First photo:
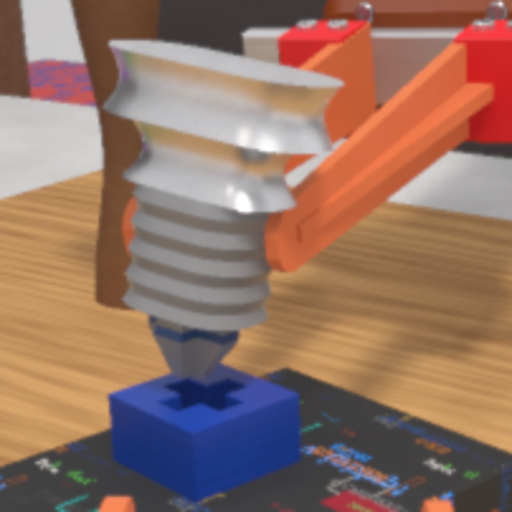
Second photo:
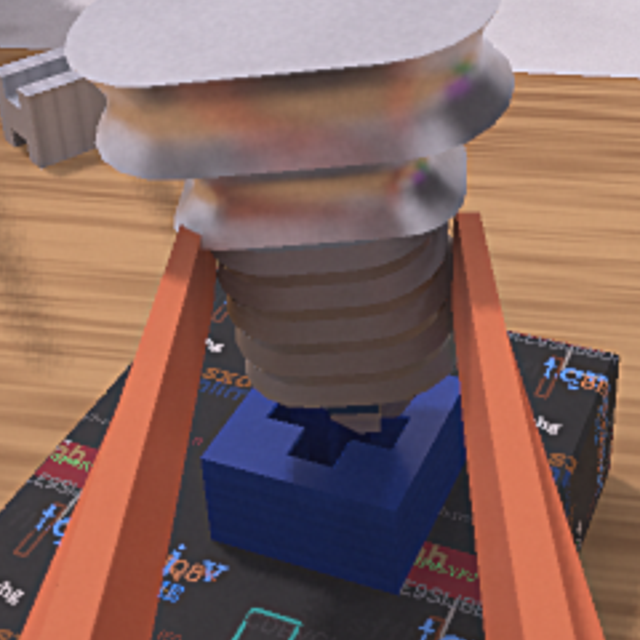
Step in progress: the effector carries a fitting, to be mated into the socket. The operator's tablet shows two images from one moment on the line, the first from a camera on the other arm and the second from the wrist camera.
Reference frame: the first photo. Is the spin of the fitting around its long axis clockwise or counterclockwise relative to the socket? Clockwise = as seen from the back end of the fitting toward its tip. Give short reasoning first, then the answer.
Across its tip, its midline runs from (172, 367) to (204, 377)
Matched to the socket, that would run from (176, 366) to (200, 378)
So it's rolled about 17° counterclockwise
=> Counterclockwise

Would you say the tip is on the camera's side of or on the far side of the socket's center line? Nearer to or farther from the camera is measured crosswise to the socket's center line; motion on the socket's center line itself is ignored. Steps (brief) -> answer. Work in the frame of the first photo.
The first photo: tip at (188, 372), socket at (203, 394)
The second photo: tip at (371, 410), socket at (338, 417)
Let g be the gap along the axis, d the offset away from the first photo's camera, and s the offset to the right in the first photo
s ≈ -2.6 mm
In the first photo it looks 4.2 mm out along the axis: 0.93 g + 0.38 d = 4.2
In the second photo it looks 0.6 mm out along the axis: 0.76 g - 0.58 d - 0.29 s = 0.6
Solving: g = 2.9 mm, d = 4.0 mm
=> Far side

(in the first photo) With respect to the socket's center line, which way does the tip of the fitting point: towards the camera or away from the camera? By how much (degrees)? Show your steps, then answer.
If it were straight, the fitting would be seen about 69° from end-on
It's seen about 71° from end-on
Its back end leans 71 - 69 = 2° away from the camera, so its tip points towards the camera
=> 2 degrees towards

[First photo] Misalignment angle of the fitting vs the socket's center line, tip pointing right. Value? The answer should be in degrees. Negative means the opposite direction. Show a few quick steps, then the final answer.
Tip at (188, 372)
50 mm back along its center line: (220, 102)
If it were straight, that would be at (172, 101)
The difference has a component of 47.6 px right
At about 5.8 px/mm, that's 47.6 / 5.8 = 8.2 mm
Its back end leans asin(8.2 / 50) = 9° that way, so its tip points left
=> -9
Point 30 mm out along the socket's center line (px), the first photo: (194, 237)
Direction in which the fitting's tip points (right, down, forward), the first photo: [-0.14, 0.90, 0.41]
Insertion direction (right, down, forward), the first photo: [0.02, 0.89, 0.45]
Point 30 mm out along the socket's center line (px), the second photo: (326, 214)
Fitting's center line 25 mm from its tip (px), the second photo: (336, 256)
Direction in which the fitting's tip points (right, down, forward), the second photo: [0.17, 0.78, 0.61]
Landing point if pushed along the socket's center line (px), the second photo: (372, 428)
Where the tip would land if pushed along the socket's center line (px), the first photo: (189, 386)

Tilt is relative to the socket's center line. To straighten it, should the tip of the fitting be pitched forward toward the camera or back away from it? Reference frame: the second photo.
The tip should be pitched forward toward the camera.

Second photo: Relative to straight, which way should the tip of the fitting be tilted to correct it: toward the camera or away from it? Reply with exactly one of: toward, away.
toward
